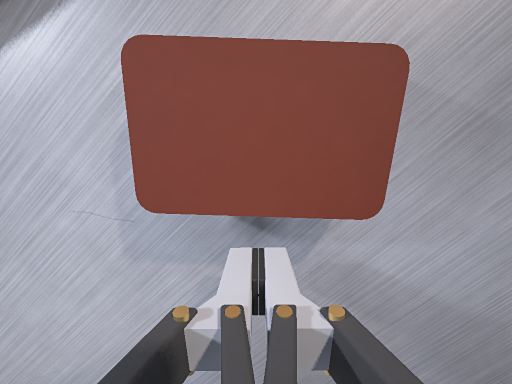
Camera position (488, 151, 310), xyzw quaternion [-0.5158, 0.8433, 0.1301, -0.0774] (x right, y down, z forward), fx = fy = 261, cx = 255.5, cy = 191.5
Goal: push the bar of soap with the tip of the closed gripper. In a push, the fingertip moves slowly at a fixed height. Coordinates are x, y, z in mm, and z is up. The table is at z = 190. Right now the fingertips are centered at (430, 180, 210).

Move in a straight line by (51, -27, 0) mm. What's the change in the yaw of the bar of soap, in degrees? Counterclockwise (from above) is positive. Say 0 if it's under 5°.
0

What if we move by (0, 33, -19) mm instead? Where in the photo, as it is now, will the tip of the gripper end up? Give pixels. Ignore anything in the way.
(202, 268)
